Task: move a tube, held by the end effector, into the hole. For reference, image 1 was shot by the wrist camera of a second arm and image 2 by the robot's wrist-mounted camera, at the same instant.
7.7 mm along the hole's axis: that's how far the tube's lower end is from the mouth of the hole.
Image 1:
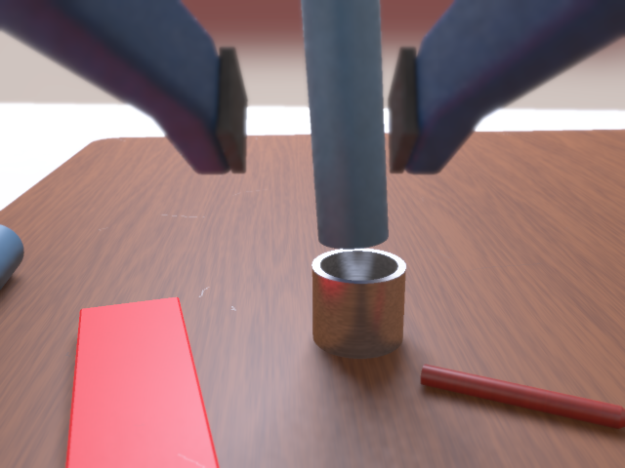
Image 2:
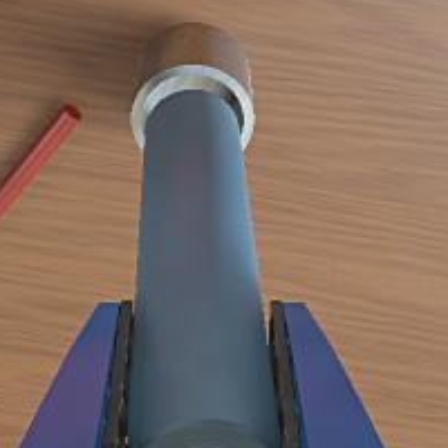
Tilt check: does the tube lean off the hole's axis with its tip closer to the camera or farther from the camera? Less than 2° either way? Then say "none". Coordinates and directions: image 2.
Farther
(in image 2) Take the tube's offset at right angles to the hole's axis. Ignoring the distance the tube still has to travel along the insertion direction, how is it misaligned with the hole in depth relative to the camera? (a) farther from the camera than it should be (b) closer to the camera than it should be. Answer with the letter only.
b
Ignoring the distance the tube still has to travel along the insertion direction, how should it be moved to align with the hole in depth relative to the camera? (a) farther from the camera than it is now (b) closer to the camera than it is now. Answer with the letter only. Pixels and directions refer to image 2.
a
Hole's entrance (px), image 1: (358, 264)
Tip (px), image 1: (353, 237)
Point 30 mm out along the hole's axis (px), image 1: (360, 150)
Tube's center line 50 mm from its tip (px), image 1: (342, 31)
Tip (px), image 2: (191, 132)
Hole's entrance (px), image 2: (192, 120)
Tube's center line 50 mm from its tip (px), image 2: (197, 282)
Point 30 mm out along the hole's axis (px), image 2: (190, 204)
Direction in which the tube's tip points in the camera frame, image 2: [-0.02, -0.49, 0.87]
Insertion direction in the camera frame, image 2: [0.00, -0.54, 0.84]
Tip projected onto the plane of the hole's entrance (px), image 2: (192, 113)
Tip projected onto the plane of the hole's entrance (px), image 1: (352, 265)
